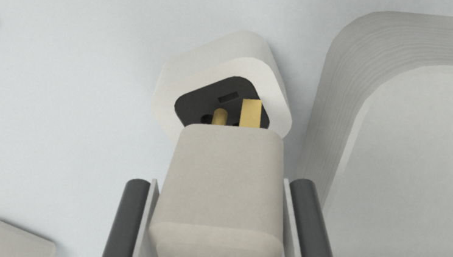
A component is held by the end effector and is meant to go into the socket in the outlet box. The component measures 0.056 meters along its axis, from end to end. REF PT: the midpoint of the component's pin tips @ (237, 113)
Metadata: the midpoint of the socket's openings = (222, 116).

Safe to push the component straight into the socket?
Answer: No. Tilt the component's tail end 6° to the right and 4° toward the viewer, pivoting on its tip. Turn it 23° anticlockwise, as seen from its tail end. Move the component 5.3 mm to the left and 2.8 mm away from the viewer. Then guide it straight in.
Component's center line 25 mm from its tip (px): (229, 166)
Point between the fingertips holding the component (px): (220, 196)
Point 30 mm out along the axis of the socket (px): (220, 176)
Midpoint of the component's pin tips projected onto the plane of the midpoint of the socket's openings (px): (237, 110)
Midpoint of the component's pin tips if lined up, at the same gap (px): (222, 119)
